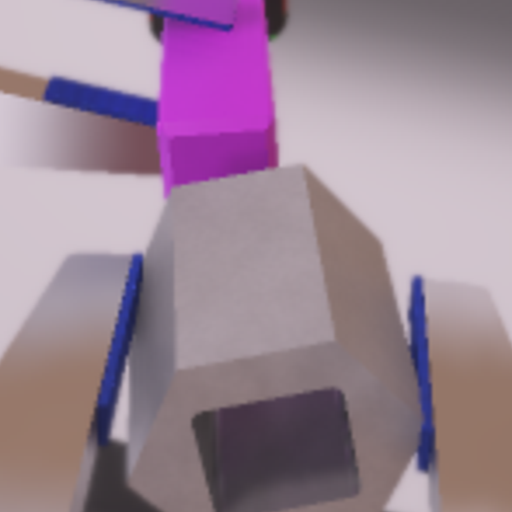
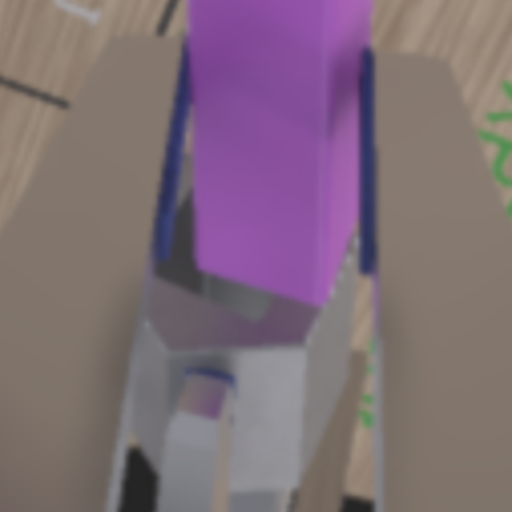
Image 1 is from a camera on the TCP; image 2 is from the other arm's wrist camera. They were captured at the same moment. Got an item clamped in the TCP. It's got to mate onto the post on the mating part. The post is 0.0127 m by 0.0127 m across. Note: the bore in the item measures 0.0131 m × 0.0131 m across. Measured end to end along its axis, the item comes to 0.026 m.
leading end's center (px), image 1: (256, 263)
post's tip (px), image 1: (220, 174)
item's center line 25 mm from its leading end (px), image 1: (277, 446)
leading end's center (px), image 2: (229, 243)
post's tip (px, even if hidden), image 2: (280, 240)
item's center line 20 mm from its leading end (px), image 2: (228, 355)
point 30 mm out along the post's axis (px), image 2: (279, 422)
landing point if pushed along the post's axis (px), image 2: (228, 196)
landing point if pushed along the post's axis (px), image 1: (253, 222)
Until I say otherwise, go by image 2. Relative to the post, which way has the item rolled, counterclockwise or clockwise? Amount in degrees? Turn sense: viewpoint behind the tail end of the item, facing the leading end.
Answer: counterclockwise, 6°
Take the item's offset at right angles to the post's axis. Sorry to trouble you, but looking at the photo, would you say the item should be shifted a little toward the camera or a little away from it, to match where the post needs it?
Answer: toward
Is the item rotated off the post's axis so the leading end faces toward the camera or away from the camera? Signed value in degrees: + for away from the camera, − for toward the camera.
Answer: -2
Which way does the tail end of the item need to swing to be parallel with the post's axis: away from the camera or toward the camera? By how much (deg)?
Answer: toward, 2°
